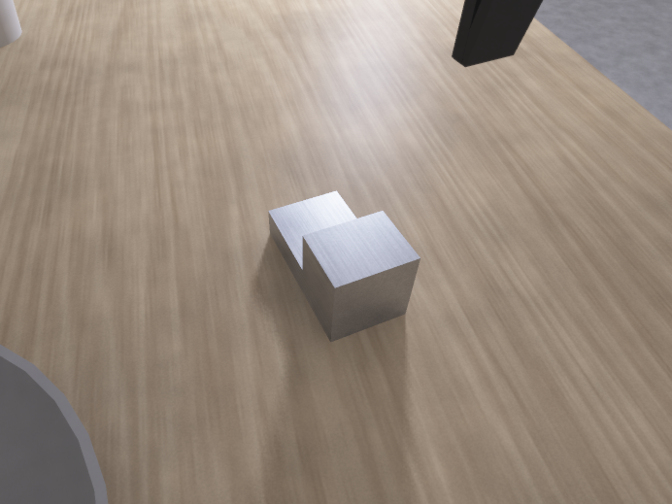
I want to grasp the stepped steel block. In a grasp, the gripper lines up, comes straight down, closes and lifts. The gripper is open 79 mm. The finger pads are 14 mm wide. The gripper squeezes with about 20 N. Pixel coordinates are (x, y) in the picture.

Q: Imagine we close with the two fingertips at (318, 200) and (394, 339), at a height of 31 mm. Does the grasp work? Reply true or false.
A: true
